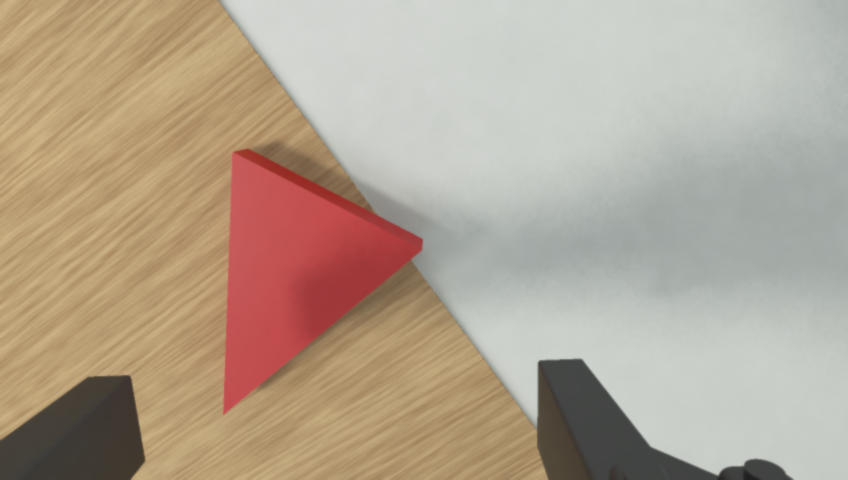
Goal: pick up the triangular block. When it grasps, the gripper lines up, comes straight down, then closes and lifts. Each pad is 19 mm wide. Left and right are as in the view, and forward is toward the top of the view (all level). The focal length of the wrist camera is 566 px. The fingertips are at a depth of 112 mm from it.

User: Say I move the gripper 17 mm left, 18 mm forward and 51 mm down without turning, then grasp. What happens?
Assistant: It's held firmly, and lifts cleanly.
